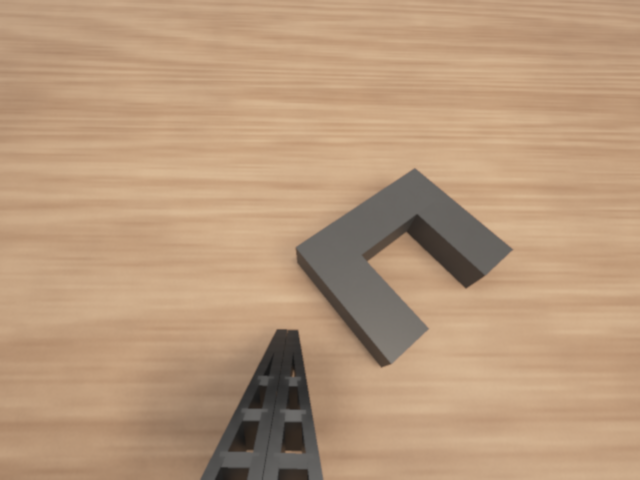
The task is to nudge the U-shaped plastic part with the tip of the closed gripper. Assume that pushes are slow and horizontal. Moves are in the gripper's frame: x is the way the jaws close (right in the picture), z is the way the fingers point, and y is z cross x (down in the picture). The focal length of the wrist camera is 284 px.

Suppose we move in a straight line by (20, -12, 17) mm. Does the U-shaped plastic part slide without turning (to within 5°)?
Yes.
